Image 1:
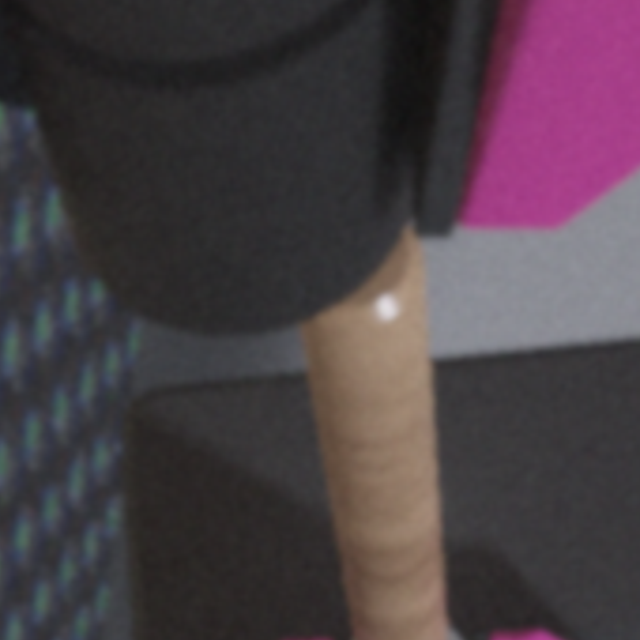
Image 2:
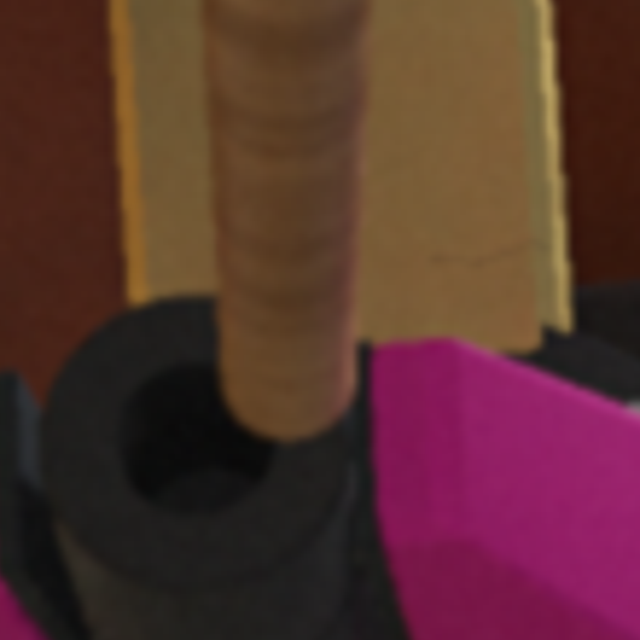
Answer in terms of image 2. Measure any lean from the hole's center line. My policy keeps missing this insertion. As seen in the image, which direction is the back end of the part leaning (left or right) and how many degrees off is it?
Right, 2 degrees

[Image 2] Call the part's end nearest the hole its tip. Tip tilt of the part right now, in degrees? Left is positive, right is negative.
+2°

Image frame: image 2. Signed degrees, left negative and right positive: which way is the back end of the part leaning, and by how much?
+2°

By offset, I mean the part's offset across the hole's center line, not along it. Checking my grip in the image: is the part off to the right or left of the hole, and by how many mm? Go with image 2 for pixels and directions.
Right, 4.1 mm
